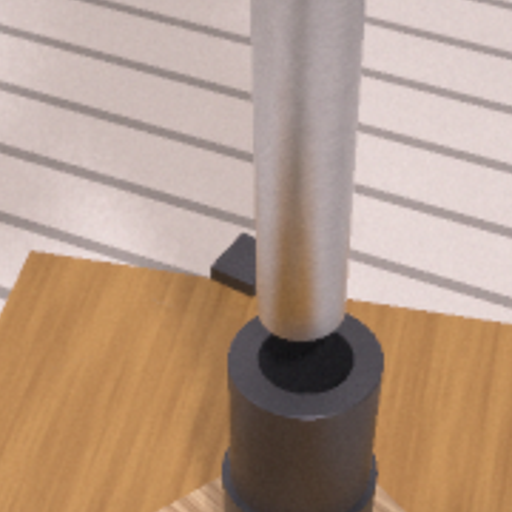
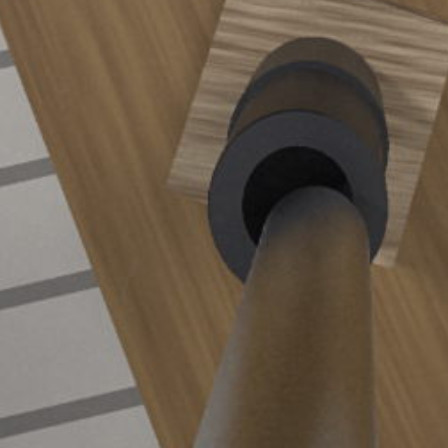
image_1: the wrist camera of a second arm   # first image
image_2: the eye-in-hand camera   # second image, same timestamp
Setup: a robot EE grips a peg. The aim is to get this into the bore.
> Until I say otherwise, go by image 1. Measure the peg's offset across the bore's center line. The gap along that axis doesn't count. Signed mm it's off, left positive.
2 mm
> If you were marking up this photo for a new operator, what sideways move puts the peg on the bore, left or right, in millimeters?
Right, 2 mm
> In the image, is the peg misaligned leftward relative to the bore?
Yes
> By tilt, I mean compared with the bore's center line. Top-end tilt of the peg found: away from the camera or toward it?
The top end is tilted 2° toward the camera.
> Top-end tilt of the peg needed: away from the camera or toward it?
The top end needs tilting 2° away from the camera.
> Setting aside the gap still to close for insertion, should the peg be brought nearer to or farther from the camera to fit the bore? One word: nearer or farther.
nearer
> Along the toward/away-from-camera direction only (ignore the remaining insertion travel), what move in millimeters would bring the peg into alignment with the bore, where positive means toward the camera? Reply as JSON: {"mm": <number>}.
{"mm": 5}
